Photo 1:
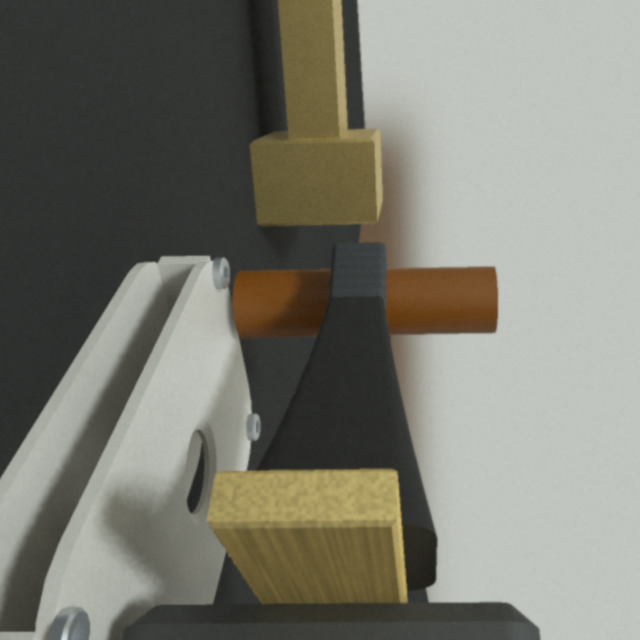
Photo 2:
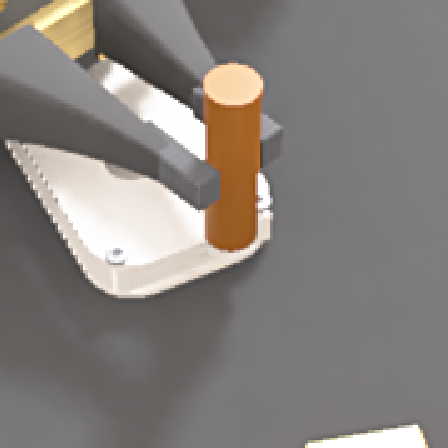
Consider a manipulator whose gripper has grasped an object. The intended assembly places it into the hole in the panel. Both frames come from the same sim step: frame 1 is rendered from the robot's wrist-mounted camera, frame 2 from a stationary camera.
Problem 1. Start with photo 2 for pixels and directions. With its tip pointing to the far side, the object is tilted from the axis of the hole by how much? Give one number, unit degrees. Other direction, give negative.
0
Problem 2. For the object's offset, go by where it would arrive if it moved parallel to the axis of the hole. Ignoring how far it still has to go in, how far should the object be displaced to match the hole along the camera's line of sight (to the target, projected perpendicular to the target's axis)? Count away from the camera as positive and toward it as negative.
+28.6 mm
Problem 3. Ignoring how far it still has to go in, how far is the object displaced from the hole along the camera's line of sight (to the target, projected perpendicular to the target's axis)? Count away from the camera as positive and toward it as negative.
-28.6 mm
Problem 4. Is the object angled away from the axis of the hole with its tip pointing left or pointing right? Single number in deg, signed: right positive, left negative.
0
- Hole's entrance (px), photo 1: (201, 471)
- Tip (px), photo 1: (241, 304)
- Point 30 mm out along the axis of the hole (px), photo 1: (369, 469)
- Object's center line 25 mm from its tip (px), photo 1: (358, 302)
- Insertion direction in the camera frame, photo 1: [-1.00, 0.02, 0.02]
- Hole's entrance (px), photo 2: (131, 157)
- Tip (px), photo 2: (230, 231)
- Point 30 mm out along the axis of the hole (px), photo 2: (128, 77)
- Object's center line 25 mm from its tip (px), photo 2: (231, 166)
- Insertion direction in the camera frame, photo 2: [-0.05, 0.66, 0.75]
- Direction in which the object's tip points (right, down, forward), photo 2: [-0.05, 0.66, 0.75]
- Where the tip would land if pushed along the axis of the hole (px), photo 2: (230, 235)
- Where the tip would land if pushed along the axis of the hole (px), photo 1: (233, 304)
